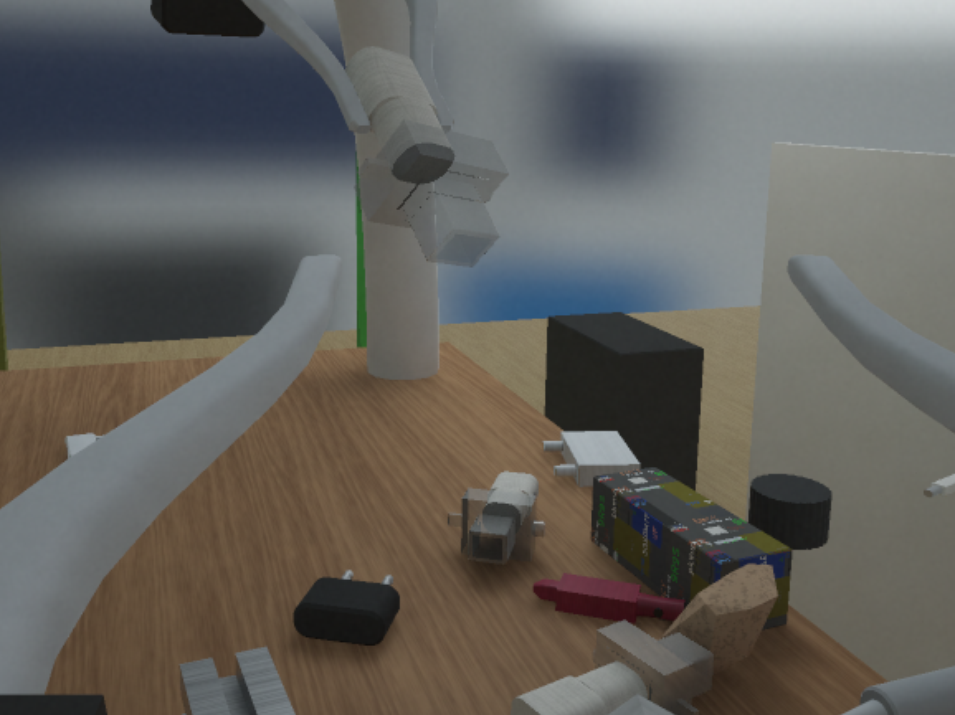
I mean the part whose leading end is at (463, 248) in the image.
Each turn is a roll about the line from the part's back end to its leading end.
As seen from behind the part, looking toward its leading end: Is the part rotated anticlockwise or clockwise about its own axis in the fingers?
Anticlockwise
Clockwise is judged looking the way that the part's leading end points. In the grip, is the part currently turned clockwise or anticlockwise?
Anticlockwise
